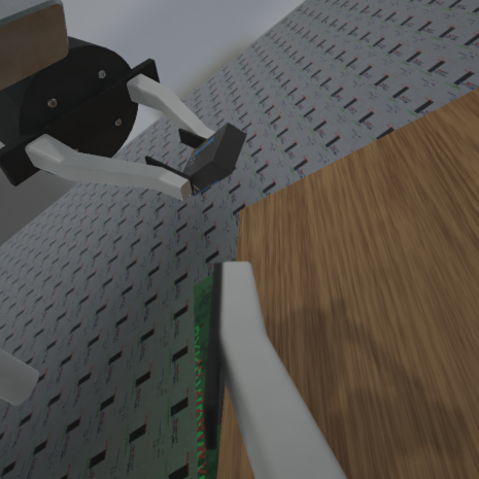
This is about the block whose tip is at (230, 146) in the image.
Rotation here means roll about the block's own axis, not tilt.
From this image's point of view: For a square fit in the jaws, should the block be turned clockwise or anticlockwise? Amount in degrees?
20 degrees clockwise

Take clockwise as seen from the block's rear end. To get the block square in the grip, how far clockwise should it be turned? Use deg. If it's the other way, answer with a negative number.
-20
